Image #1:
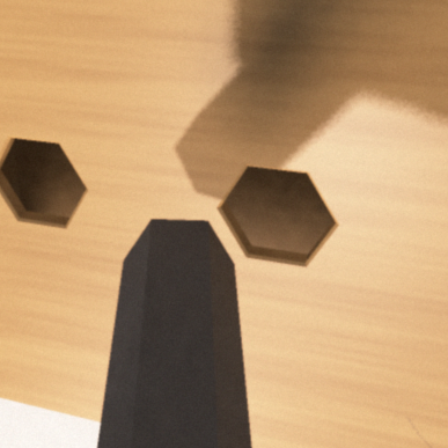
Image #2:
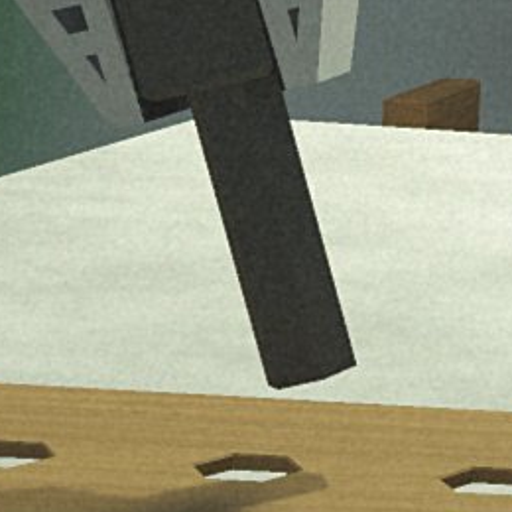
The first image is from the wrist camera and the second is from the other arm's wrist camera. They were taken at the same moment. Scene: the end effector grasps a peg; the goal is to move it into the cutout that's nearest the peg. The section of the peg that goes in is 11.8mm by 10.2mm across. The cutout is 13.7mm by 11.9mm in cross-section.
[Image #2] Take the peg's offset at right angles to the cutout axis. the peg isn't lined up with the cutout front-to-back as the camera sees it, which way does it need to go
back, away from the camera

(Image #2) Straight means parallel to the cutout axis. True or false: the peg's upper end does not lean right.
true

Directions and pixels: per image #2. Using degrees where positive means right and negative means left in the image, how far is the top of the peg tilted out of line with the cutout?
-16°

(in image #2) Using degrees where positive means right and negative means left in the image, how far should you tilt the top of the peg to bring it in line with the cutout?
16°

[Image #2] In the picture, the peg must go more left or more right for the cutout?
More left

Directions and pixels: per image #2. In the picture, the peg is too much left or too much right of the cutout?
Too much right
